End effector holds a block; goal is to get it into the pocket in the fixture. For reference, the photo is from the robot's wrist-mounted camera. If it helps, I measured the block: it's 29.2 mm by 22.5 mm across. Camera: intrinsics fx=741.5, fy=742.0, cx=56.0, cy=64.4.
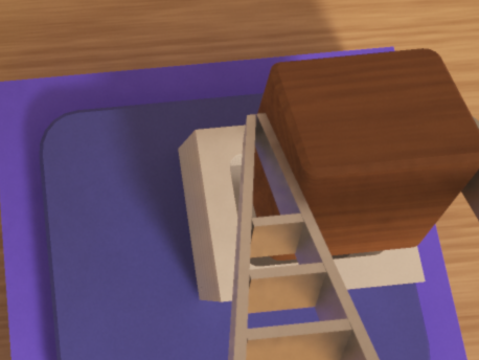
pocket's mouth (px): (307, 203)
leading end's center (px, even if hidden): (326, 202)
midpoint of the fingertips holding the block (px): (344, 117)
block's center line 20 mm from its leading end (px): (354, 147)
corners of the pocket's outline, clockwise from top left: (227, 155), (365, 142), (389, 253), (245, 267)
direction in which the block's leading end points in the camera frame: [0.04, 0.62, 0.78]
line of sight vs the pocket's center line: 19°
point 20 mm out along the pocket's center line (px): (341, 192)
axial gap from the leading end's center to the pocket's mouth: 15.8 mm
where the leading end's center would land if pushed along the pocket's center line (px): (301, 210)
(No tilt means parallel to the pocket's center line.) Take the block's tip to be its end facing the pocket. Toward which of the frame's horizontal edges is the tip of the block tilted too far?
Toward the bottom edge
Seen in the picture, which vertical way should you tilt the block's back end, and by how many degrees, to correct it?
Down, 22°
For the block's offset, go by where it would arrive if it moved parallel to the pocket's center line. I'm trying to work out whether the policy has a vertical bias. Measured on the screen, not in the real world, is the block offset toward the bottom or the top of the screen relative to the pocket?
Bottom
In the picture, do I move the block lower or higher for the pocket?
Move it higher in the picture.
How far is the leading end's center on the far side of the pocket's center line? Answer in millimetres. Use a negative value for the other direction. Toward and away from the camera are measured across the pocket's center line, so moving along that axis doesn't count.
-1.8
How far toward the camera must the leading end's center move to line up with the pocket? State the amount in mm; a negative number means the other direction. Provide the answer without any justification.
-1.8
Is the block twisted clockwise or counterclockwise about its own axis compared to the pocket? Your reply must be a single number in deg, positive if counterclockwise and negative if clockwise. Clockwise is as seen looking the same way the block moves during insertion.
0
